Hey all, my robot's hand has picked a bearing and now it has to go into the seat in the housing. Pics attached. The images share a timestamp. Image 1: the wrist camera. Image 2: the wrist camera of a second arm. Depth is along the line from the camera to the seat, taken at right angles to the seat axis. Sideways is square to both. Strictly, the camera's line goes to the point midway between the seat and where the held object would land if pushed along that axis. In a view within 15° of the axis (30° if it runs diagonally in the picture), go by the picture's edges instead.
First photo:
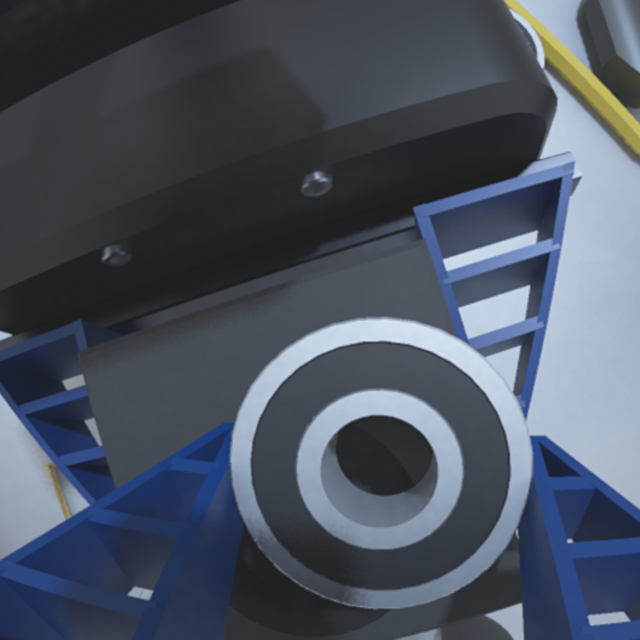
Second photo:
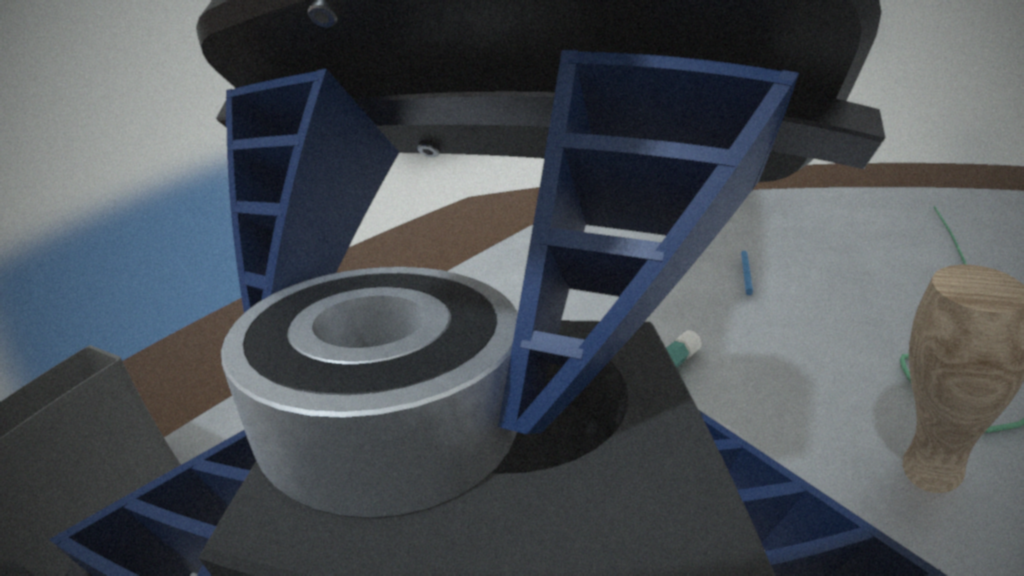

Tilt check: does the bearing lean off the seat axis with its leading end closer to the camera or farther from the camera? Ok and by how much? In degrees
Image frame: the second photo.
0 degrees
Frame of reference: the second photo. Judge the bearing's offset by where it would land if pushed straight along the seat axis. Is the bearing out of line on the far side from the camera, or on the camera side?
On the camera side, 6 mm.
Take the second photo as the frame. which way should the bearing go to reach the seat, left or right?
right
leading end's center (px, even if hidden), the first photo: [384, 449]
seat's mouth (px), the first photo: [300, 531]
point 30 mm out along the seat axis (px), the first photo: [245, 625]
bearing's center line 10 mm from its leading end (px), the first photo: [380, 464]
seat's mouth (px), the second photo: [502, 383]
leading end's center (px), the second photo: [382, 411]
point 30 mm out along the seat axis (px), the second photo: [504, 179]
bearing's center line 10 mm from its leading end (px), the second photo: [372, 348]
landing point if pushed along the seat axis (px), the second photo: [382, 413]
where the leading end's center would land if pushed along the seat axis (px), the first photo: [384, 449]
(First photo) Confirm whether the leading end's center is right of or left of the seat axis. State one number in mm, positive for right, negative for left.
+6
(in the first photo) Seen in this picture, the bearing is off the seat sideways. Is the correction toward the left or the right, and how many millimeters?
Toward the left, 6 mm
